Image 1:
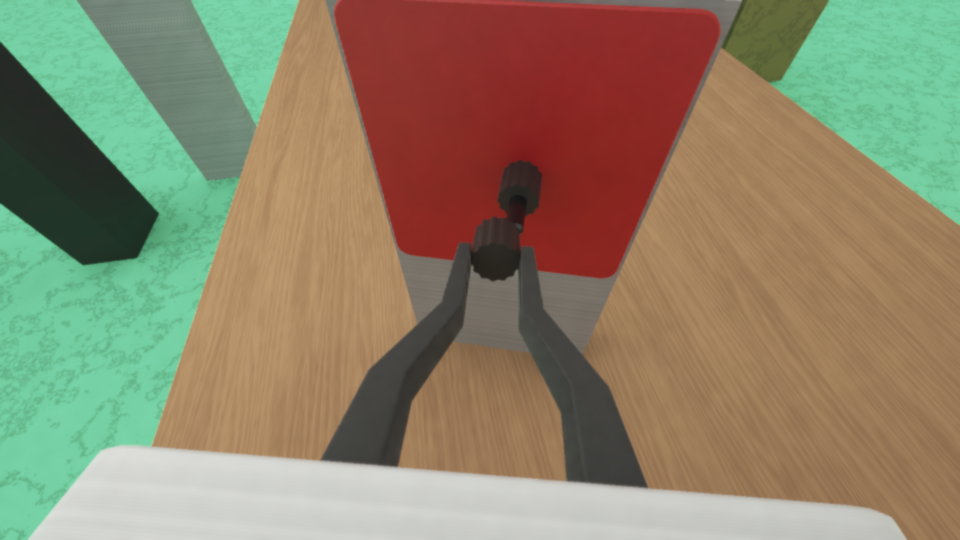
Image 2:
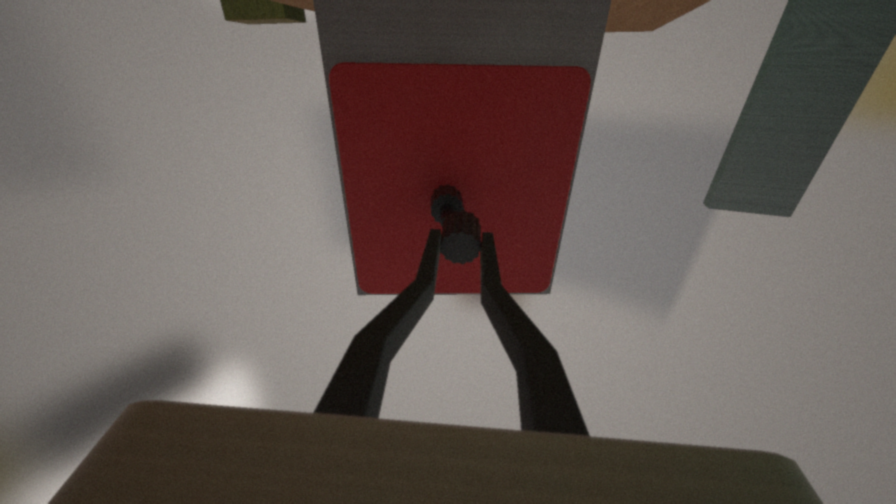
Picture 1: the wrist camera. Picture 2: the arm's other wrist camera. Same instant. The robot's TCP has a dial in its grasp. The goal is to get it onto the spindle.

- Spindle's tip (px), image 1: [513, 231]
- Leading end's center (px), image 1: [496, 235]
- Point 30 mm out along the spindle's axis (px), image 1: [503, 297]
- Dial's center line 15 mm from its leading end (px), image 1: [495, 261]
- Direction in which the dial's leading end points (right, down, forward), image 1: [0.07, -0.65, 0.76]
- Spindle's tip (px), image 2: [448, 223]
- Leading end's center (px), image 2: [461, 226]
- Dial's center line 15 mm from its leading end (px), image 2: [460, 247]
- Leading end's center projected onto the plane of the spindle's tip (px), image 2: [461, 223]
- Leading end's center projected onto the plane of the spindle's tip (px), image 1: [497, 230]

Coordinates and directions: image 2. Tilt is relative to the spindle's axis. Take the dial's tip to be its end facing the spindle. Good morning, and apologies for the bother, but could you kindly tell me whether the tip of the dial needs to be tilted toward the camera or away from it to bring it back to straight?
Away

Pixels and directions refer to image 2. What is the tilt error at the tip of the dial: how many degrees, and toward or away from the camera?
11° toward the camera

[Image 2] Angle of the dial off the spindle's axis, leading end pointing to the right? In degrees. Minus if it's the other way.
+7

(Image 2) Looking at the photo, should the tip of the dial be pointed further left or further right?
It should be pointed further left.

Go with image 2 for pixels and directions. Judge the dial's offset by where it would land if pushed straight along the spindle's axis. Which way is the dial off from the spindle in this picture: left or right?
right

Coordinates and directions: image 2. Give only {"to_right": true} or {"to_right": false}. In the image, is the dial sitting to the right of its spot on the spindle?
{"to_right": true}
